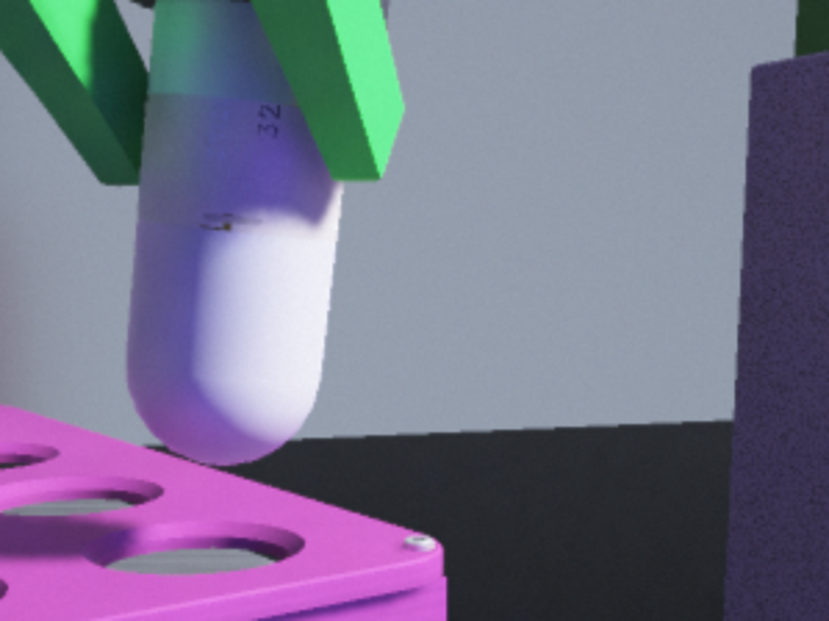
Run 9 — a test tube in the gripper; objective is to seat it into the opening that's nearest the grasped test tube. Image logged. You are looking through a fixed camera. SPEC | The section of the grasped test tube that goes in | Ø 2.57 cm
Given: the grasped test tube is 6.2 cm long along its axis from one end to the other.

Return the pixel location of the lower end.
[214, 461]

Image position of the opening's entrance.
[194, 546]

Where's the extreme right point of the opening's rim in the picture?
[290, 542]

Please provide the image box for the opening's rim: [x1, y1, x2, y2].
[96, 524, 290, 570]

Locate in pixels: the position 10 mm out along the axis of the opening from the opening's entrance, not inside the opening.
[191, 474]

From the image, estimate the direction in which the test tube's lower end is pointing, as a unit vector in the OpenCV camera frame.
[-0.11, 0.97, 0.24]

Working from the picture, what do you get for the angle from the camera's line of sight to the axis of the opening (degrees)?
76°

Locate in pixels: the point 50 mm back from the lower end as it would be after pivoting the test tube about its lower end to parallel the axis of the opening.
[198, 68]

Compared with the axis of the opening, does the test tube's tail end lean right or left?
Right

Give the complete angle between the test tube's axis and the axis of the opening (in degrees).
8°
